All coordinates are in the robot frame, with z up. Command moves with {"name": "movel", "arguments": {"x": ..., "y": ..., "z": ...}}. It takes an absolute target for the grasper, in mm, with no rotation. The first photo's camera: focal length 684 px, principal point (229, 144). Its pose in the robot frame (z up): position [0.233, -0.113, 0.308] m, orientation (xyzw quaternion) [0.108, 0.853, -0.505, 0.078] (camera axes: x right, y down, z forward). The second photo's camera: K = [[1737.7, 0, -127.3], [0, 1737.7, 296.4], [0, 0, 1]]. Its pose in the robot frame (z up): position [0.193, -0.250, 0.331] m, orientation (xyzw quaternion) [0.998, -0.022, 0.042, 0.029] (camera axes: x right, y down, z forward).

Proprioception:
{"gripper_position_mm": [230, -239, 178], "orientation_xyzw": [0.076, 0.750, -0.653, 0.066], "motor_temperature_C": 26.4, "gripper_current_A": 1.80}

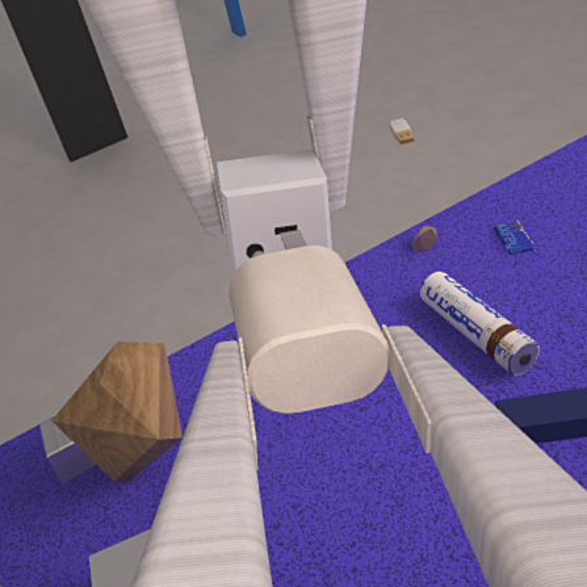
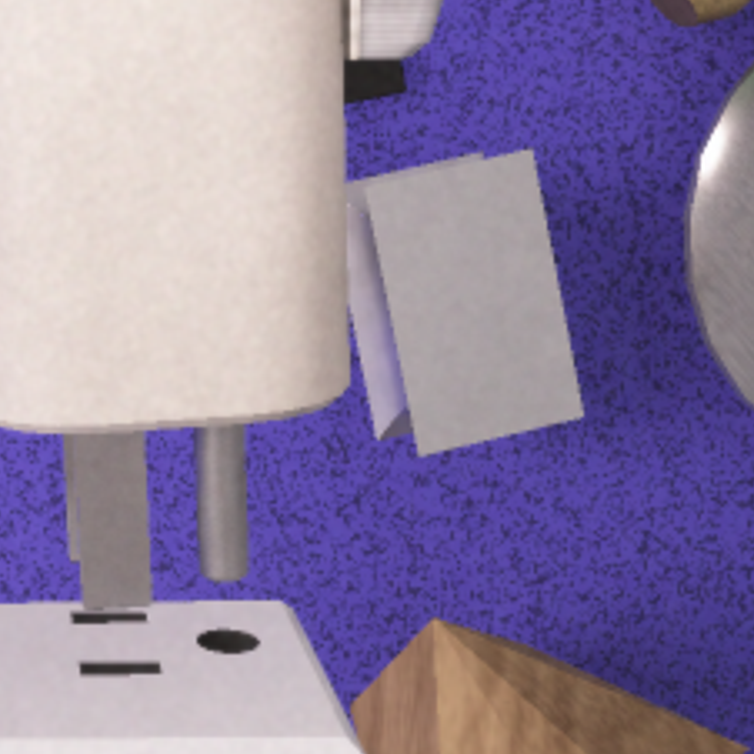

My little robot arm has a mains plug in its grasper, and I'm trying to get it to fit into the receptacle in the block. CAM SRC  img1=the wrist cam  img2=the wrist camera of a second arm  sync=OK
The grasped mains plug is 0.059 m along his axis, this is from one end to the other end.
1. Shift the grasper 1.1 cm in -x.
{"name": "movel", "arguments": {"x": 219, "y": -239, "z": 178}}

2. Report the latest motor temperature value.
26.4 C

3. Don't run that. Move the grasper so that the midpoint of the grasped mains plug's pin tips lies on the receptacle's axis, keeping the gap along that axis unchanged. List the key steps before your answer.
Now at [230, -239, 178]
Move by [1, 0, -2]
x: 230 + 1 = 231
y: -239 + 0 = -239
z: 178 - 2 = 176
=> {"name": "movel", "arguments": {"x": 231, "y": -239, "z": 176}}
